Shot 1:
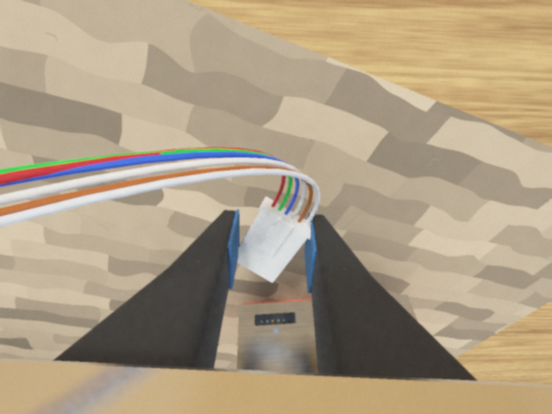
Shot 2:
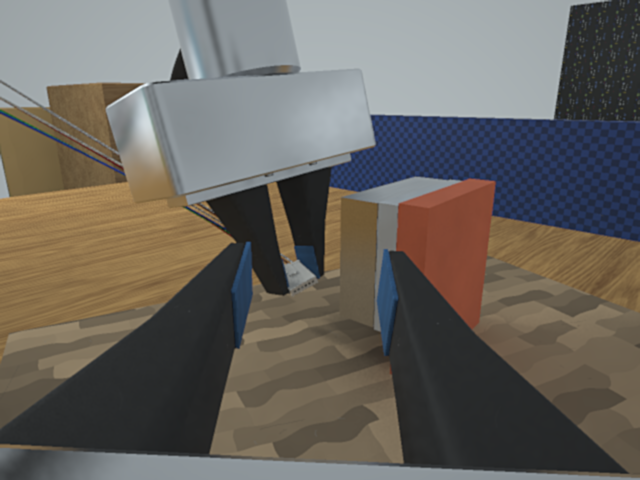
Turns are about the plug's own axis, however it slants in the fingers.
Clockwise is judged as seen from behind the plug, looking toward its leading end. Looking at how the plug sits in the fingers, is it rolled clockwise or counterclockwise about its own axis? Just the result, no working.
Clockwise
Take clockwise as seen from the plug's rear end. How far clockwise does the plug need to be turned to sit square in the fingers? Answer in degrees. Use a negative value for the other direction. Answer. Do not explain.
-16
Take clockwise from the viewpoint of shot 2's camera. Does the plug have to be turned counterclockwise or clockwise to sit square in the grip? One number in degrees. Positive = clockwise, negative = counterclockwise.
16
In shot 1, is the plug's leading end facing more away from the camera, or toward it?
Away
